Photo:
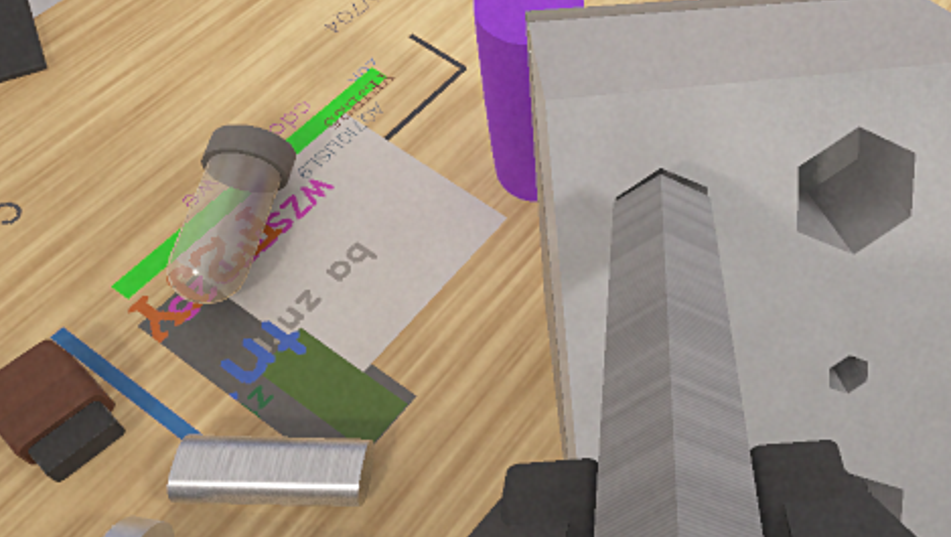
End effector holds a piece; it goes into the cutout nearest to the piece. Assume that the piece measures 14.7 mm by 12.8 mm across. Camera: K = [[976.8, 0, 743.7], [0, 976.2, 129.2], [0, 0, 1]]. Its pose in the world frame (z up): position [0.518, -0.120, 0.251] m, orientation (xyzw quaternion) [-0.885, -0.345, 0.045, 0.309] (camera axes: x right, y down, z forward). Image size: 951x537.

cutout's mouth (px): [662, 216]
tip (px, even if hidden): [663, 222]
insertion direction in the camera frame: [-0.26, -0.36, 0.90]
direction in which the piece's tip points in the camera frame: [-0.10, -0.37, 0.93]
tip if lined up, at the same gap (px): [676, 249]
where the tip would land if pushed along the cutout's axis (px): [650, 190]
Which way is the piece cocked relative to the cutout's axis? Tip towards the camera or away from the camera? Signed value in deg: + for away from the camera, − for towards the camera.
3
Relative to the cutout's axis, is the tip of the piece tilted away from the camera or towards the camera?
away
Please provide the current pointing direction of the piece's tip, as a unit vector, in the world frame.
[-0.56, 0.62, -0.55]
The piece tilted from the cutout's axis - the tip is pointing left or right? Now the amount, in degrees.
9 degrees right
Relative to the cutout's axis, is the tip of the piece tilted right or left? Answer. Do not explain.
right
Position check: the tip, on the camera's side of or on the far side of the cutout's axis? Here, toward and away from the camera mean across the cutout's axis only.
camera's side
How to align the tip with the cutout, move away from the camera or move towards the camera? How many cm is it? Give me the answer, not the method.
0.5 cm away
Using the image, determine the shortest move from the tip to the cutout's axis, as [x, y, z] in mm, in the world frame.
[2.9, -0.1, -3.7]
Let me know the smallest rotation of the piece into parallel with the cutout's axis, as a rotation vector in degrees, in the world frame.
[-4, 3, 8]
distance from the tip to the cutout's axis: 0.5 cm
